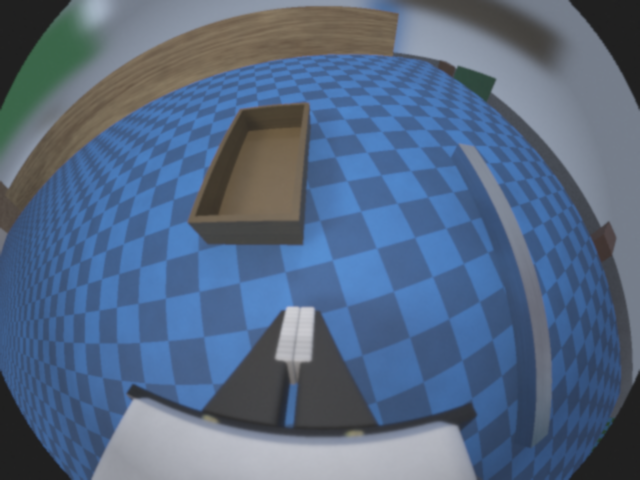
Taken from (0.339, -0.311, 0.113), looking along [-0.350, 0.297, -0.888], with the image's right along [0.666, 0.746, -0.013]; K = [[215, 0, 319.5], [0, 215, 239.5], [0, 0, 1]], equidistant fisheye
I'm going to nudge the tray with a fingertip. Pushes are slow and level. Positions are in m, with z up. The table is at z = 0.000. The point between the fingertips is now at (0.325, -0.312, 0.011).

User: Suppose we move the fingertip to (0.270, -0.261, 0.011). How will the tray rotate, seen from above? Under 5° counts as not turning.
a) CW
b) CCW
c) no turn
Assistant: b
